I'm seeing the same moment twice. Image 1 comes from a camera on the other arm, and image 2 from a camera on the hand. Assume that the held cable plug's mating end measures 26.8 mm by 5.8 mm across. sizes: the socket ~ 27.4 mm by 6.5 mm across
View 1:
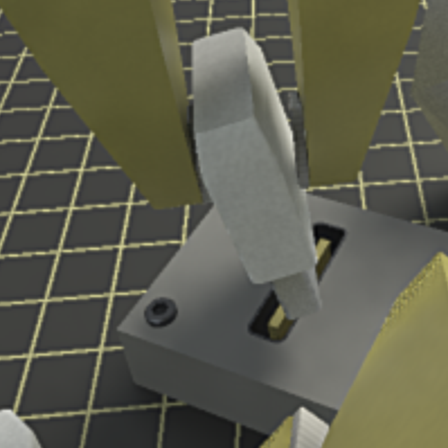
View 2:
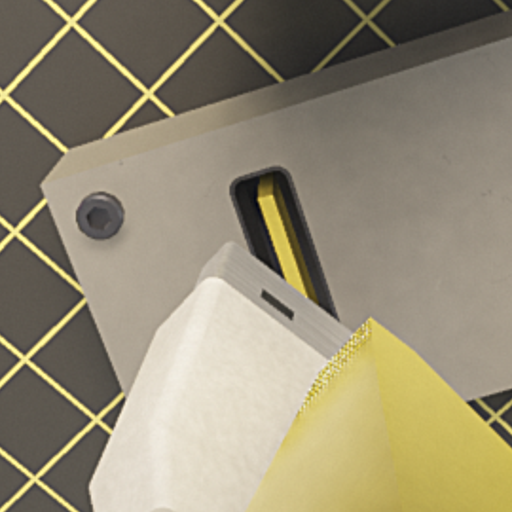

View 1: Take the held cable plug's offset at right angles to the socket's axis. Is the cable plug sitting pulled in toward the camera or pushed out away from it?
Pulled in toward the camera, 2.5 mm.
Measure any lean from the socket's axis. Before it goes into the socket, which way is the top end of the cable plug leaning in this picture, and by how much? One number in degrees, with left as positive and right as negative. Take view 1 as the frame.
11°
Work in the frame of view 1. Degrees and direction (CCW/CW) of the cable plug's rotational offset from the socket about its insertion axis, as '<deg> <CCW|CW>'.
33 CCW
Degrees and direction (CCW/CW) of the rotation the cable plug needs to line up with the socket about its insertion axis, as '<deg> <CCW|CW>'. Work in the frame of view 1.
33 CW
